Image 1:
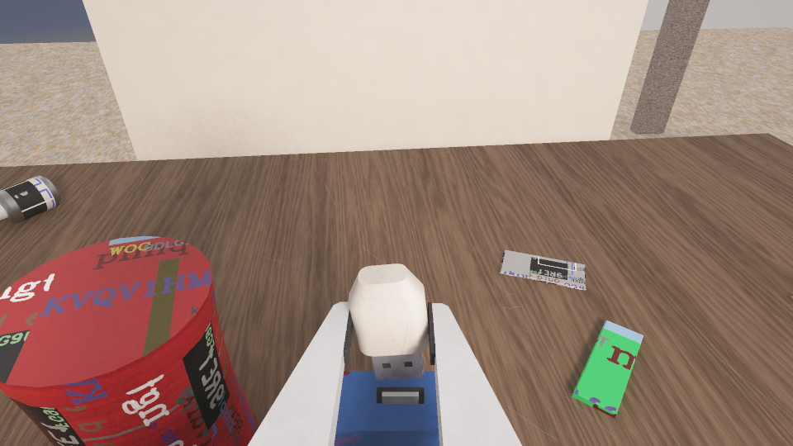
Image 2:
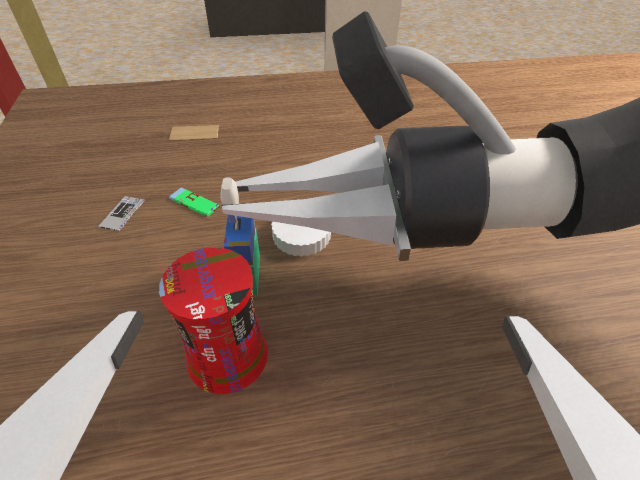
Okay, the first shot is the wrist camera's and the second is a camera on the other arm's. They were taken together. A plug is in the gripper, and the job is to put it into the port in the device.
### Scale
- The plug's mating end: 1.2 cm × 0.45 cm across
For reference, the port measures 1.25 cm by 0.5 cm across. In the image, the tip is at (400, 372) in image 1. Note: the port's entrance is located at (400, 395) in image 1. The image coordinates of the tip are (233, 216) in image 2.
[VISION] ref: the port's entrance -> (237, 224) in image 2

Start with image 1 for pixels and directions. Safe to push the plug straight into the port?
No. Swing the plug's tail end 7 degrees right, pivoting on its tip. Shift the plug 1 mm to the near side. Then slide it straight in.
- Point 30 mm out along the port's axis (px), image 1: (401, 312)
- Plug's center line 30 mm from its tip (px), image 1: (384, 283)
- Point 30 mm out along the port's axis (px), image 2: (231, 191)
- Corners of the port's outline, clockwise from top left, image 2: (234, 218), (241, 217), (240, 230), (233, 230)
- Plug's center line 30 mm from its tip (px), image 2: (227, 186)
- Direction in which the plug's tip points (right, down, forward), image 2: [-0.04, 0.60, 0.80]
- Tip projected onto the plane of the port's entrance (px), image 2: (235, 224)
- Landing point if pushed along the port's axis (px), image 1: (400, 390)
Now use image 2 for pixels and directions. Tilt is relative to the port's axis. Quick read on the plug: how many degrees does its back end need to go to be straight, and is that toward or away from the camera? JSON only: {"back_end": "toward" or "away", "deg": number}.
{"back_end": "away", "deg": 7}
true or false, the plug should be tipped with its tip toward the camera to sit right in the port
true
